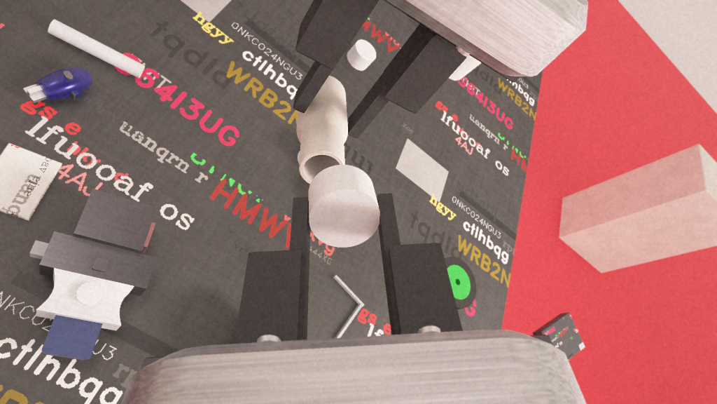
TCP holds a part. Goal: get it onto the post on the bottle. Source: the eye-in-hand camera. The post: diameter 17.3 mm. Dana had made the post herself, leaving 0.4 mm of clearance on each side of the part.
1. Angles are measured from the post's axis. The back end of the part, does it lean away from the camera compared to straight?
No
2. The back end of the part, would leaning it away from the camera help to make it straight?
Yes
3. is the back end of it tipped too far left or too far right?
right
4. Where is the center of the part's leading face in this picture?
(341,193)
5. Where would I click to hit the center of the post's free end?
(322,170)
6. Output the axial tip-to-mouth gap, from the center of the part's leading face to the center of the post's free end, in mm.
13.9 mm
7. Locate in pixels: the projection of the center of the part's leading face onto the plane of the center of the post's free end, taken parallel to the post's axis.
(340,168)
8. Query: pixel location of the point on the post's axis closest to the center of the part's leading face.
(322,194)
